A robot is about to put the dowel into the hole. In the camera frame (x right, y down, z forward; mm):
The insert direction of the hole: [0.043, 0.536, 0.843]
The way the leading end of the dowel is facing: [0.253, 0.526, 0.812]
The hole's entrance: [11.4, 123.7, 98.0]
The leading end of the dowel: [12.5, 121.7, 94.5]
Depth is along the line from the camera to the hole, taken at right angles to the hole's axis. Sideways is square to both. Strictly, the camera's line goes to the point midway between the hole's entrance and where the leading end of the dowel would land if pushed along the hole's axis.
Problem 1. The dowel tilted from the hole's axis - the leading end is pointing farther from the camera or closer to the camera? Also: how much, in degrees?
2° farther

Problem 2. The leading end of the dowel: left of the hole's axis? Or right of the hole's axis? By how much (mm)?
1.2 mm right

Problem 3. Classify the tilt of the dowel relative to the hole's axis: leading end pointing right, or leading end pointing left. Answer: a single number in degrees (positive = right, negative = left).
12
